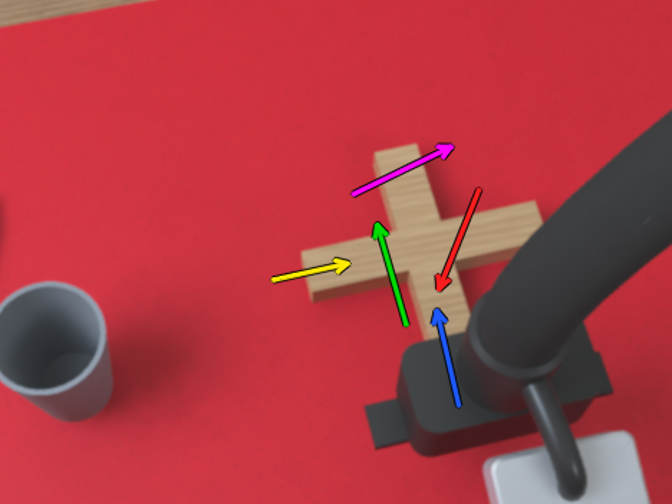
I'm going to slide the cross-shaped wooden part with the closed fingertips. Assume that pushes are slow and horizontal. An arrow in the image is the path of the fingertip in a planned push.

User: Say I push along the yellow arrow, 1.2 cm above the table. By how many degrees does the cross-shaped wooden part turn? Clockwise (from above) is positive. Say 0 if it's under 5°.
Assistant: 0
